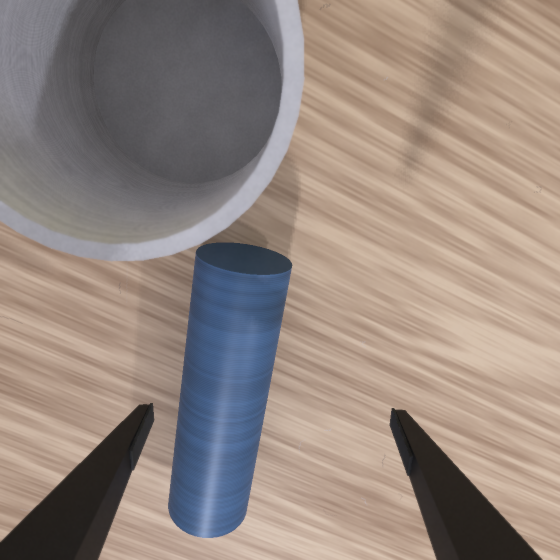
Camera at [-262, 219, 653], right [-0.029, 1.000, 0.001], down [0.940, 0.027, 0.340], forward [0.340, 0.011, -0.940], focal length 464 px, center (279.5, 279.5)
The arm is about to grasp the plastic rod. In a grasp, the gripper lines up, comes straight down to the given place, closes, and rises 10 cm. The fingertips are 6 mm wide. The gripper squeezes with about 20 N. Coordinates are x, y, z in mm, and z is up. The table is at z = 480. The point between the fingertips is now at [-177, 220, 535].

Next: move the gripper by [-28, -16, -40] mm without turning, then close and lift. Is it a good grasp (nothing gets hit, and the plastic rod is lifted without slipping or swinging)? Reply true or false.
true
